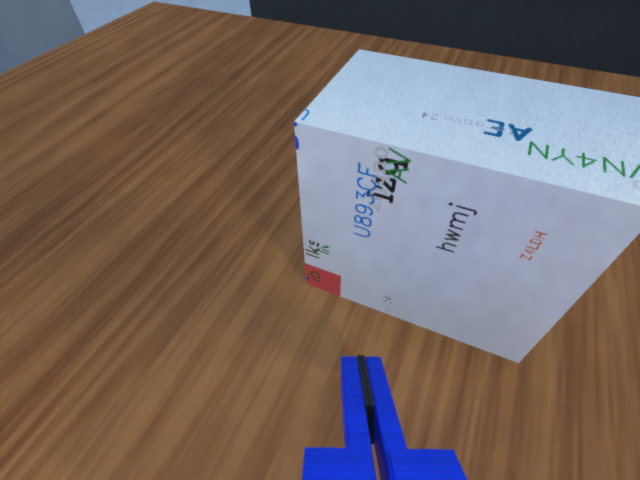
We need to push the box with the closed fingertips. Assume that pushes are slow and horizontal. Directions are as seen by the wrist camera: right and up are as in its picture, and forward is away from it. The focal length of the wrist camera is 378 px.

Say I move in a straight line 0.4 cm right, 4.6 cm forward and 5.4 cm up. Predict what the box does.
It slides, and turns clockwise by about 30° (seen from above).

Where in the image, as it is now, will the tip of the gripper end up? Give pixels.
[358, 237]

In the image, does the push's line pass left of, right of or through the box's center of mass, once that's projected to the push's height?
Left of it
